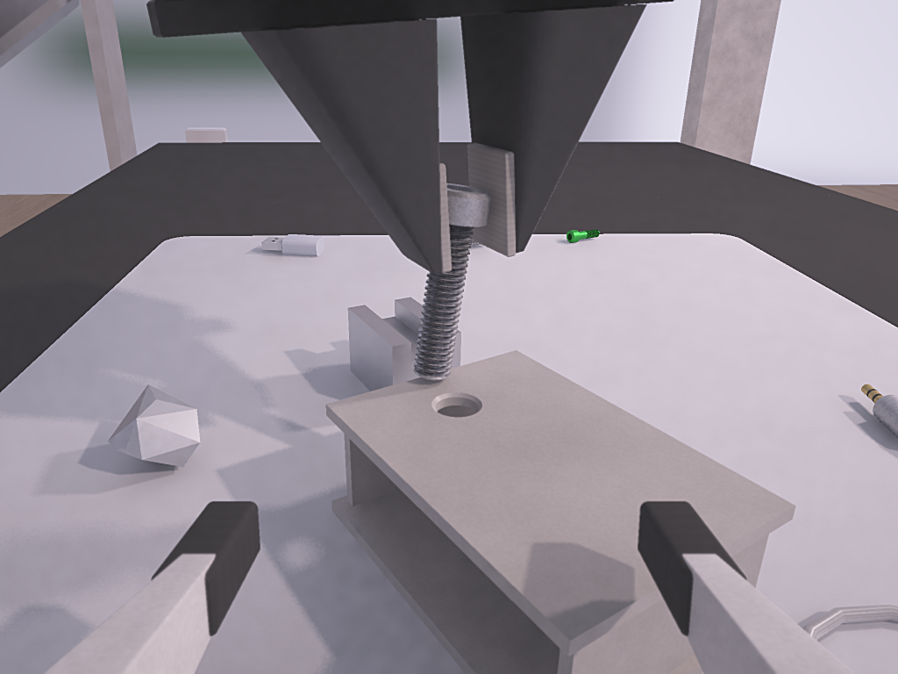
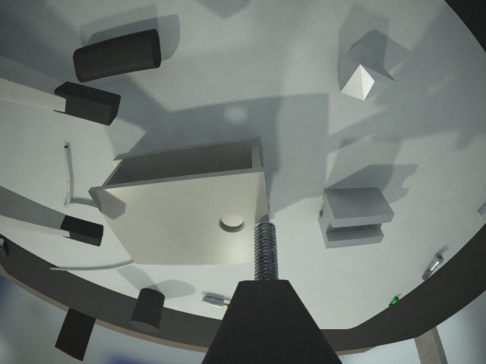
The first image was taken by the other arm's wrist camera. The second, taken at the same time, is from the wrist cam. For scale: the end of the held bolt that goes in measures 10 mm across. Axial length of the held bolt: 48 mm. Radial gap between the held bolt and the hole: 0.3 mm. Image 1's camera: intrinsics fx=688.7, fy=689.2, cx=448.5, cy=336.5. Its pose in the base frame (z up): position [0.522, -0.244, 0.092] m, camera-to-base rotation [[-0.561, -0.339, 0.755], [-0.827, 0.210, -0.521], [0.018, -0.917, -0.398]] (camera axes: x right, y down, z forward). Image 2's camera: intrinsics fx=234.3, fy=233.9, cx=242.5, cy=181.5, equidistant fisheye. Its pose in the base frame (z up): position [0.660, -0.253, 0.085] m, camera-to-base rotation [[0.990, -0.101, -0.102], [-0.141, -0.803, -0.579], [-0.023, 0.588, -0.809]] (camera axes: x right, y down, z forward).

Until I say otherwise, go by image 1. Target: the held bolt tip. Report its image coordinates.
(431,373)
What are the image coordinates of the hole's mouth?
(457,404)
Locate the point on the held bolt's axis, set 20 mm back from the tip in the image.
(442,300)
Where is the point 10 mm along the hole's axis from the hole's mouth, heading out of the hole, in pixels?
(457,367)
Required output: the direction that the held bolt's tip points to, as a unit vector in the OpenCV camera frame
[-0.15, 0.93, 0.34]
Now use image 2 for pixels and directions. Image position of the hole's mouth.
(231,223)
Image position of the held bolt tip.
(264,226)
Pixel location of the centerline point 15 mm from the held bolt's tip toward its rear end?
(265,256)
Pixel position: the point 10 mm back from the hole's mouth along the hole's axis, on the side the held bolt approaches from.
(230,240)
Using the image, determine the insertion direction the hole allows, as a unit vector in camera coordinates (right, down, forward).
[0.02, -0.59, 0.81]
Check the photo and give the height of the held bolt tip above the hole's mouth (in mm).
1.7
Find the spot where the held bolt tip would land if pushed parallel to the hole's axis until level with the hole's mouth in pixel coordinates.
(264,224)
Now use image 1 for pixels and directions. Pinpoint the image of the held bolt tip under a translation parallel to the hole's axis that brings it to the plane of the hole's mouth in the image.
(431,378)
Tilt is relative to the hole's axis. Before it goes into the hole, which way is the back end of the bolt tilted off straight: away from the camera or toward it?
The back end is tilted 4° away from the camera.
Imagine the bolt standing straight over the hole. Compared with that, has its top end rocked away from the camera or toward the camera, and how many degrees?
Away from the camera, 4 degrees.
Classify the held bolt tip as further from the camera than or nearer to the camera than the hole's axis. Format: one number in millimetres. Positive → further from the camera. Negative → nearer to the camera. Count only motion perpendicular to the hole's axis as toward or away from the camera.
+13.5
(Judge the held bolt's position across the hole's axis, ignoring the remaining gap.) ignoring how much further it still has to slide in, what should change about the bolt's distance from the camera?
make it closer
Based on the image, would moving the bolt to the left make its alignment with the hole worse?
Yes
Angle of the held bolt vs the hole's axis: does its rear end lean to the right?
yes
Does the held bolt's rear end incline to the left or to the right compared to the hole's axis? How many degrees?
8° right
